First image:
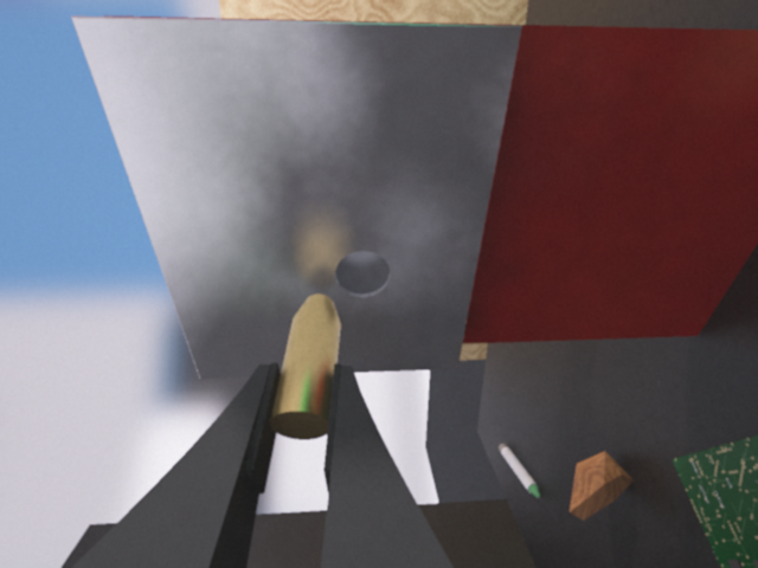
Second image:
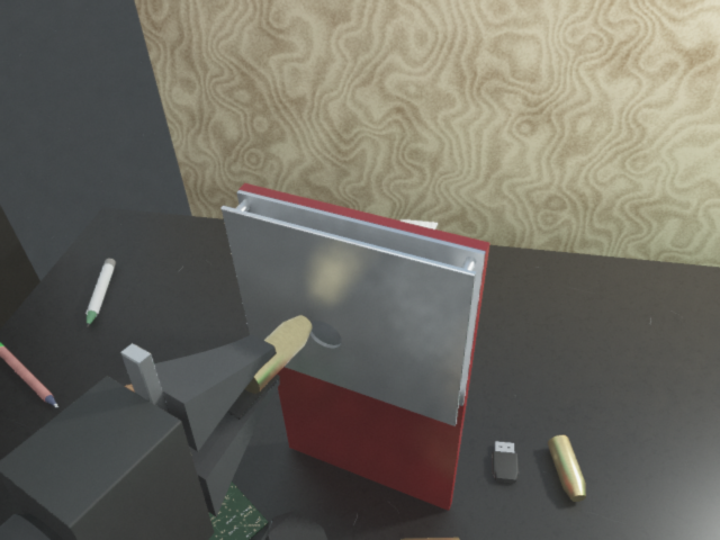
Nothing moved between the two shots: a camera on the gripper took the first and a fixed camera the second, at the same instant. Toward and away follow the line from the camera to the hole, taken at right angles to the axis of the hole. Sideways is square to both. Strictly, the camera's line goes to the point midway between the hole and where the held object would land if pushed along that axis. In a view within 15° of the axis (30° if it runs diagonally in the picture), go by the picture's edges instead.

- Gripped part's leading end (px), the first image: [319, 304]
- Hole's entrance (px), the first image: [362, 275]
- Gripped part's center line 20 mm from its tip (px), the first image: [312, 349]
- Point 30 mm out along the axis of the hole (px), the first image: [366, 328]
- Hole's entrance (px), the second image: [324, 334]
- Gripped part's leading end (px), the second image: [304, 323]
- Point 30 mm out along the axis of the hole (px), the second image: [298, 375]
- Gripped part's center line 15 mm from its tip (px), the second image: [286, 340]
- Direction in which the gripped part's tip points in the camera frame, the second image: [0.54, -0.53, 0.66]
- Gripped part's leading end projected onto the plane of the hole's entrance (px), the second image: [312, 311]
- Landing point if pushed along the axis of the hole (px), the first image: [321, 289]
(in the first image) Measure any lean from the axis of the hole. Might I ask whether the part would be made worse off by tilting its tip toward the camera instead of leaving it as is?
Yes
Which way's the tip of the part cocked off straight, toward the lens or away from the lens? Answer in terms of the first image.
Toward
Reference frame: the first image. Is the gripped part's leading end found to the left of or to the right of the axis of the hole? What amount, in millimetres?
Left, 15 mm
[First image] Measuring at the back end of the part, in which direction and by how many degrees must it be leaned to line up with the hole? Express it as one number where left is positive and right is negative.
-3°
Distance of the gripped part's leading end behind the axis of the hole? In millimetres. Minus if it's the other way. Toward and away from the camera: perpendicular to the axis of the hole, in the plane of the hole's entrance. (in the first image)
+7
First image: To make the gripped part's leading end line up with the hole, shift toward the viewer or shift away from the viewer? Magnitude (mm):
Toward, 7 mm
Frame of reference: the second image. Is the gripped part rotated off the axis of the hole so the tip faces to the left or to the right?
Right
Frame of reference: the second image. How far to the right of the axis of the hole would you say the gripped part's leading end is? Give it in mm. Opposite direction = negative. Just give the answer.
-12
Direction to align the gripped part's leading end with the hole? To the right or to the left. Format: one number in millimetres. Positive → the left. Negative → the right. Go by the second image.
-12
